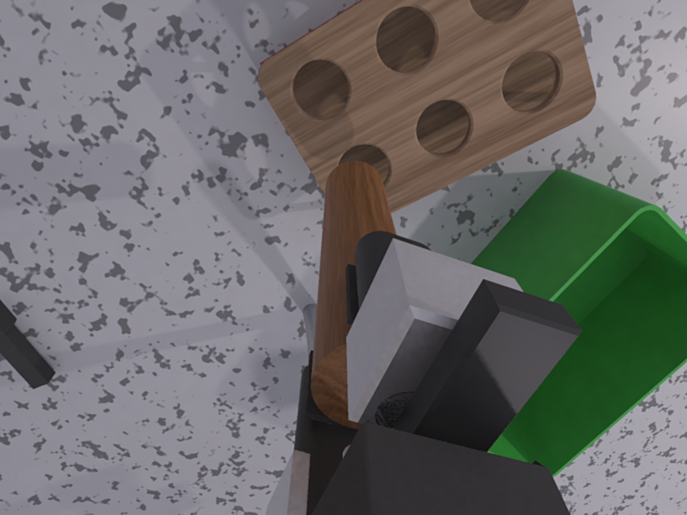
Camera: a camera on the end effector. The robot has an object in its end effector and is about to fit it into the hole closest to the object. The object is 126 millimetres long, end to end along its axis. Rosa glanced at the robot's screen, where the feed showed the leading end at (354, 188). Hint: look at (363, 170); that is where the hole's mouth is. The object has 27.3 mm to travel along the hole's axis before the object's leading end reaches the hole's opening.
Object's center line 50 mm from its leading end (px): (358, 235)
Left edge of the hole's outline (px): (337, 174)
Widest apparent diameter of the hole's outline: 53 px
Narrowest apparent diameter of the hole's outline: 50 px
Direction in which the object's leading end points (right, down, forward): [-0.01, -0.48, 0.88]
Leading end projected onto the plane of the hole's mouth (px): (352, 171)
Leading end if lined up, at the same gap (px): (366, 188)
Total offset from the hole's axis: 0.006 m
